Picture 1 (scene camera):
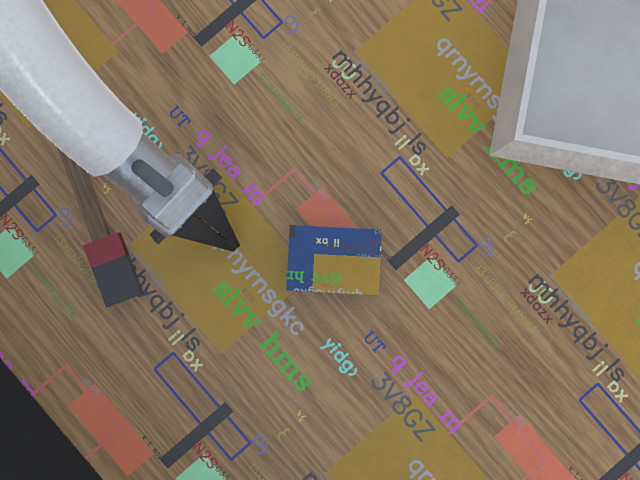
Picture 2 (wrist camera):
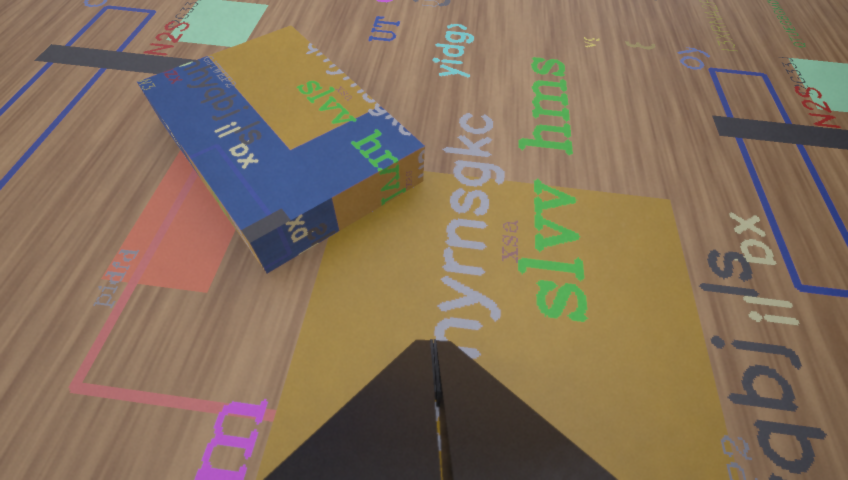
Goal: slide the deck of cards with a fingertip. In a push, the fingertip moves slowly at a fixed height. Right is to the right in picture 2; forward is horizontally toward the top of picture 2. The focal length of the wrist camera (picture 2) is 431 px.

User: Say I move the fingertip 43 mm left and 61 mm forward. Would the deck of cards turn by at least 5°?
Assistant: No
